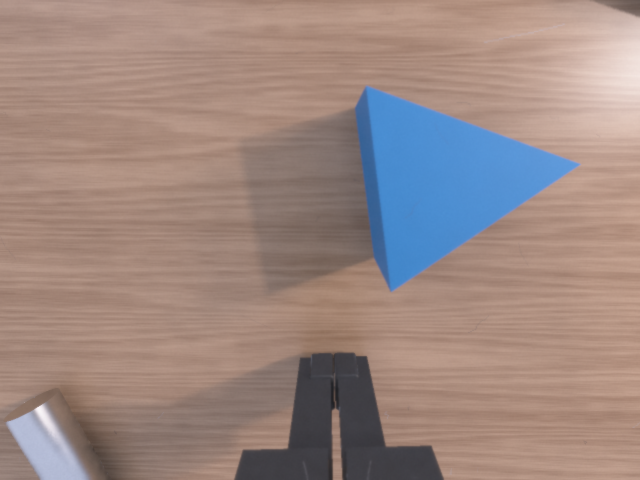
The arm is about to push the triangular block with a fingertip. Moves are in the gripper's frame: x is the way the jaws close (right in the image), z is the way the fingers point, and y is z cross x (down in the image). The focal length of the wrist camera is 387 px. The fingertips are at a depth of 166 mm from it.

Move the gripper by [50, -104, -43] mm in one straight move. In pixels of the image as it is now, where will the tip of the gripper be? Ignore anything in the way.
[513, 89]

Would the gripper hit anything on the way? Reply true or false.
true
